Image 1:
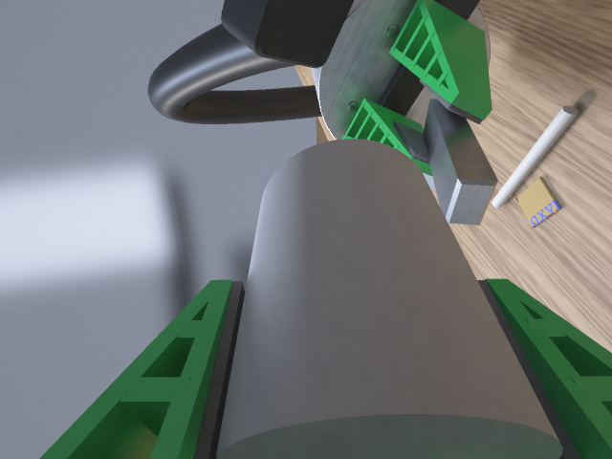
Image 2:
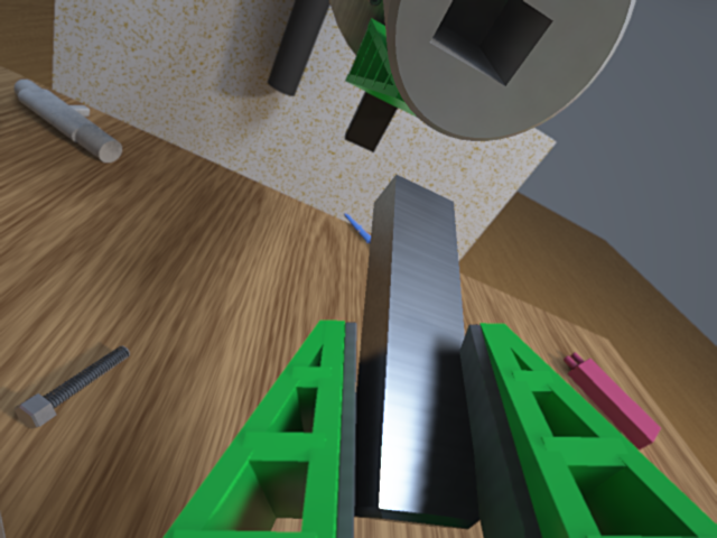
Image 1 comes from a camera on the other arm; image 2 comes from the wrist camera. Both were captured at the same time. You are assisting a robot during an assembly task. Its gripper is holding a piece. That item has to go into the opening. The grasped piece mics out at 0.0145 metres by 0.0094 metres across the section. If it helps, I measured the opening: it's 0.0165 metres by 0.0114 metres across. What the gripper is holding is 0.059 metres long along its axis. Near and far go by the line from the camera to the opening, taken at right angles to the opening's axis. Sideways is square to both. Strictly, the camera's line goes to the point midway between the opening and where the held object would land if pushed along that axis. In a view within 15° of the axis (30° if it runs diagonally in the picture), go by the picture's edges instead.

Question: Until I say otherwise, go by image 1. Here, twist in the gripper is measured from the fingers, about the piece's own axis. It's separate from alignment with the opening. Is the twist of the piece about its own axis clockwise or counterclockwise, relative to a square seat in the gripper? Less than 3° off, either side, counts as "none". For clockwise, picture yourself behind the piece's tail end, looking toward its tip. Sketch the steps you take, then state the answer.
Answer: Across its tip, its midline runs from x=455, y=204 to x=485, y=206
Square in the fingers, that would run from x=458, y=199 to x=481, y=211
So it's rolled about 26° clockwise
Answer: clockwise

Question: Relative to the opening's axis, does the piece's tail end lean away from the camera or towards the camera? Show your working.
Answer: Tip at x=470, y=205
50 mm back along its center line: x=441, y=126
If it were straight, that would be at x=419, y=124
The difference has a component of 10.1 px away from the camera
At about 2.34 px/mm, that's 10.1 / 2.34 = 4.3 mm
Its tail end leans asin(4.3 / 50) = 5° that way, so its tip points towards the camera
Answer: away

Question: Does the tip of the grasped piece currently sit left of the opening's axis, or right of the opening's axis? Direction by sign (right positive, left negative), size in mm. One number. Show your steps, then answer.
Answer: Tip at x=470, y=205, opening at x=349, y=204
Gap along the axis ≈ 4.4 mm
Pushed straight in, it lands at x=477, y=216
Its miss has a component of 113.6 px right
Scale that way ≈ 4.32 px/mm
Offset = 113.6 / 4.32 = 26.3 mm
Answer: 26.3

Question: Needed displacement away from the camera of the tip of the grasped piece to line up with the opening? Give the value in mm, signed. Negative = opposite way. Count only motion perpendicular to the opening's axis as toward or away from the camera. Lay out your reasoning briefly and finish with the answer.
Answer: Image 1: tip at x=470, y=205, opening at x=349, y=204
Image 2: tip at x=413, y=198, opening at x=490, y=31
Let g be the gap along the axis, d the offset away from image 1's camera, and s the offset to the right in image 1
s ≈ 26.3 mm
In image 1 it looks -5.7 mm out along the axis: 0.62 g - 0.76 d + 0.22 s = -5.7
In image 2 it looks 12.9 mm out along the axis: 0.34 g + 0.91 d - 0.22 s = 12.9
Solving: g = 4.6 mm, d = 18.8 mm
Answer: -18.8

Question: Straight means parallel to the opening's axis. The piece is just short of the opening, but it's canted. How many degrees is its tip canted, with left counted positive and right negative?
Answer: +8°

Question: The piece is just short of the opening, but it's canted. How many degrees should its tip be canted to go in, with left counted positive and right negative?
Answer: -8°

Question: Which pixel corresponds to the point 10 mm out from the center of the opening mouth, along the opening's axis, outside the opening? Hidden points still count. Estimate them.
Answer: x=345, y=181

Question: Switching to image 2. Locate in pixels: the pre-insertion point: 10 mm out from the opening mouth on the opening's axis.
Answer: x=505, y=50

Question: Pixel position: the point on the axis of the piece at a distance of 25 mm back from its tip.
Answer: x=412, y=296

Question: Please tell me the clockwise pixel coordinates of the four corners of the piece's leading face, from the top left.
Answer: x=397, y=176, x=446, y=199, x=426, y=219, x=380, y=198

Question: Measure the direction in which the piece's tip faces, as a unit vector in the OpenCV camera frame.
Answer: [0.09, -0.81, 0.57]

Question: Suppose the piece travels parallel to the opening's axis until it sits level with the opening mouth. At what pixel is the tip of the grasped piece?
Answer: x=411, y=187
